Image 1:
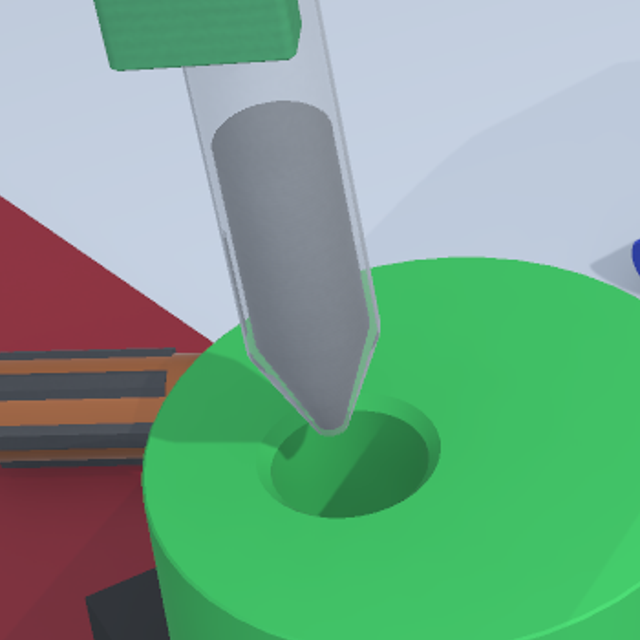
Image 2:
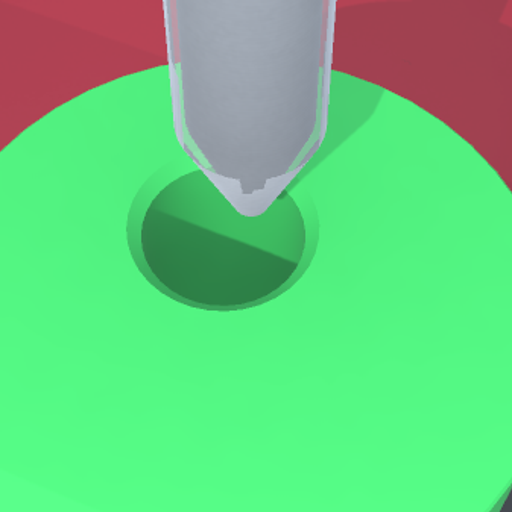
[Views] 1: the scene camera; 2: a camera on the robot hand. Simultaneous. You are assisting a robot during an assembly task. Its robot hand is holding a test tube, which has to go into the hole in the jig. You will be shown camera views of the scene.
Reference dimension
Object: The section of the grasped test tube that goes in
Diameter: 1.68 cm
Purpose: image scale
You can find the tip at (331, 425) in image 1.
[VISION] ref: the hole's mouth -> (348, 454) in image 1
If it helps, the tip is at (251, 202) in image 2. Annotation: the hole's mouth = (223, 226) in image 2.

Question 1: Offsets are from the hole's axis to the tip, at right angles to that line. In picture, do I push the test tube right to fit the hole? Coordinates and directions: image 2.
No
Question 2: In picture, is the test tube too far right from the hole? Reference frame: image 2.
Yes
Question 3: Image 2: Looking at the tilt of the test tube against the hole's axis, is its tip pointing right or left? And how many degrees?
0 degrees
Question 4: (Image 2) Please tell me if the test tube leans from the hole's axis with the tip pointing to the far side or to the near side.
near side
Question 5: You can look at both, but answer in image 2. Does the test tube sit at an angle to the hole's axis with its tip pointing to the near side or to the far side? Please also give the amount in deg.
near side, 3 degrees
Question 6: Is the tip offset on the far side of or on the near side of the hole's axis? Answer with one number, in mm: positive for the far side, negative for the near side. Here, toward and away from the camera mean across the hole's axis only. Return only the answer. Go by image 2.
+2.2
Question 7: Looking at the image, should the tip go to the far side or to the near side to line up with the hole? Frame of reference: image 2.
near side
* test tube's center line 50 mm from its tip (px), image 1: (265, 107)
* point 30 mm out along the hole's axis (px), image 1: (323, 269)
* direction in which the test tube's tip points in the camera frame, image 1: [0.08, 0.79, 0.61]
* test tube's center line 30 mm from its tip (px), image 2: (249, 18)
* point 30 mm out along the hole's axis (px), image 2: (217, 60)
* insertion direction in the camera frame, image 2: [-0.03, 0.42, 0.91]
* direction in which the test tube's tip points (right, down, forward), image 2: [-0.02, 0.46, 0.89]
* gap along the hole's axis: 1.9 mm
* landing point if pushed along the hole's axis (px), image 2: (251, 211)
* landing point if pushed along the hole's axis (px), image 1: (333, 436)
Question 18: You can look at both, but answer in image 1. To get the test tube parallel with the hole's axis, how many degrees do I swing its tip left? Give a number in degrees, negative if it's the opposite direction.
+3
